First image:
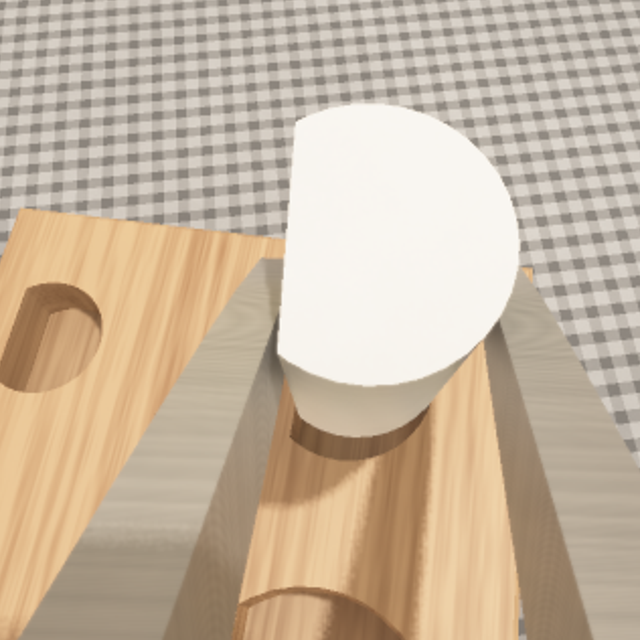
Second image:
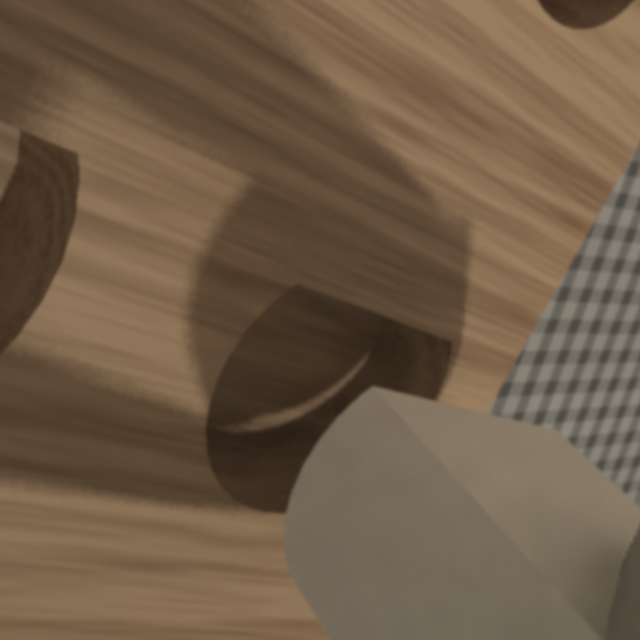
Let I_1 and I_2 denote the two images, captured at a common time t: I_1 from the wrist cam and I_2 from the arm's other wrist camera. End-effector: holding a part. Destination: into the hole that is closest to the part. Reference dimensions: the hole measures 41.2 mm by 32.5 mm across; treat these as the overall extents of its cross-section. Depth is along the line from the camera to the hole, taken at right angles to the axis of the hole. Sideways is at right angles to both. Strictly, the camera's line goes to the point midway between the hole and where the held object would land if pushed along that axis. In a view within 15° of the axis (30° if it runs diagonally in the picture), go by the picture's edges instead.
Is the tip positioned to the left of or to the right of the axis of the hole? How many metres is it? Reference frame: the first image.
Right, 0.0021 m

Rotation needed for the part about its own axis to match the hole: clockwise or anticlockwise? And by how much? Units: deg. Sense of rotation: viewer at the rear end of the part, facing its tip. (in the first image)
Clockwise, 5°

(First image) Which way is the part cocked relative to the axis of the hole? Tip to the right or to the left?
Left

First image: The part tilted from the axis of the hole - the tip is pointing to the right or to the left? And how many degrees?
Left, 2°

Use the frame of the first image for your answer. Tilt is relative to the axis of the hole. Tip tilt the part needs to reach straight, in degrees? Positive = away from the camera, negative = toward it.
-8°

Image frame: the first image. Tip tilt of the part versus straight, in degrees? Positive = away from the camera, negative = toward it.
+8°

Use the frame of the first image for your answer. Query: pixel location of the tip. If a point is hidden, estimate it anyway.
(358,341)

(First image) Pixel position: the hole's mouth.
(350,374)

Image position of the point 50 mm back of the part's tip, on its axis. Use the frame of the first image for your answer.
(366,277)

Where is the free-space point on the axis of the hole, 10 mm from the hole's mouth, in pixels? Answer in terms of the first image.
(349,361)

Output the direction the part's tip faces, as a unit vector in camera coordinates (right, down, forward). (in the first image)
[-0.05, 0.34, 0.94]

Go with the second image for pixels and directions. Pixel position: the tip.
(430,486)

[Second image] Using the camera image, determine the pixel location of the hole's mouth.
(339,386)

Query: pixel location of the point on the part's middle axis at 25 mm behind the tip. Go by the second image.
(536,608)

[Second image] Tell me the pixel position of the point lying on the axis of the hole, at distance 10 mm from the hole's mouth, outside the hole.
(378,421)

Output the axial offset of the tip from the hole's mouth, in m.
0.0234 m

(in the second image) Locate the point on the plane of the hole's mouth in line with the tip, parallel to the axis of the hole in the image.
(333,399)

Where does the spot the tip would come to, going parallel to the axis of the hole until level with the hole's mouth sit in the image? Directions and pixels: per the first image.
(358,374)
